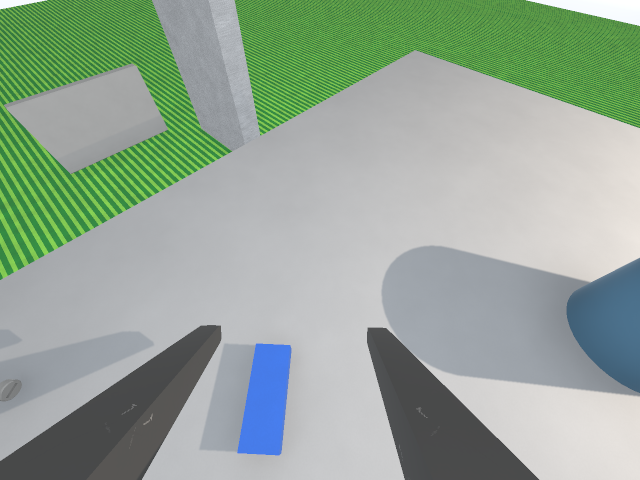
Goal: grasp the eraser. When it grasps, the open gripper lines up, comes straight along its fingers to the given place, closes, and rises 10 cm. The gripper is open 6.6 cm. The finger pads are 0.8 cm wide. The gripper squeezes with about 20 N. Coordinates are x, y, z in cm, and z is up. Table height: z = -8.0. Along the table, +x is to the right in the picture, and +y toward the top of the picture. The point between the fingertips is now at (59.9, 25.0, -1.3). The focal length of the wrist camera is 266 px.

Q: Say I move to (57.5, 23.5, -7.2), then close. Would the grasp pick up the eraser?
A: Yes.
